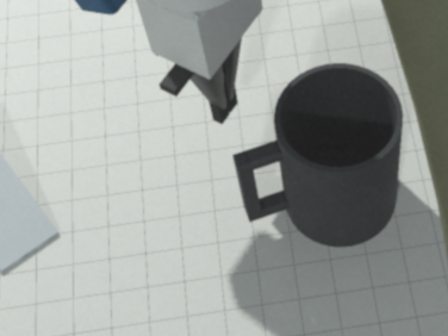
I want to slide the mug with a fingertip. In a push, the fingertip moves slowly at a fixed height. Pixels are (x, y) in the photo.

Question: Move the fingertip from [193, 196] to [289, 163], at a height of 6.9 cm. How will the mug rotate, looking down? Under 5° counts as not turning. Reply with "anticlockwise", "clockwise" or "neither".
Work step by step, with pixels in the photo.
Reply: In the photo, it goes mostly right.
The center of mass is at [330, 166]. Projected to the push's height, it's at [329, 148].
The push's line passes through the center of mass.
Pushing right, through the center of mass, slides it with almost no turn.
Answer: neither
